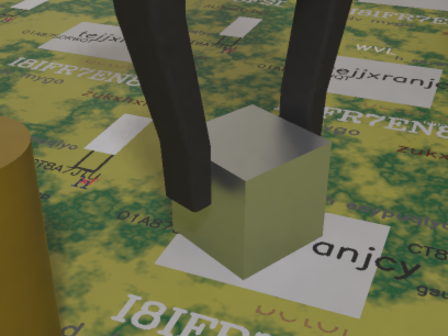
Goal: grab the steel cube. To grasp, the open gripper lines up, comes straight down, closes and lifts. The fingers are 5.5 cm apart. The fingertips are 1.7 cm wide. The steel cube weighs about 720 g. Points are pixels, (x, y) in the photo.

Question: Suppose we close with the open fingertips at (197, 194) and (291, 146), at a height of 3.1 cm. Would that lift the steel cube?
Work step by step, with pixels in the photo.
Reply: Way in: clear.
The fingers overlap it by 1.4 cm from their tips.
Width at the pads: 4.5 cm
Once gripped, the pads press on it head-on.
Weight: about 720 g
Center of mass: (248, 187), 0.1 cm horizontally from the middle of where it's gripped
The pads can hold that.
Answer: Yes.
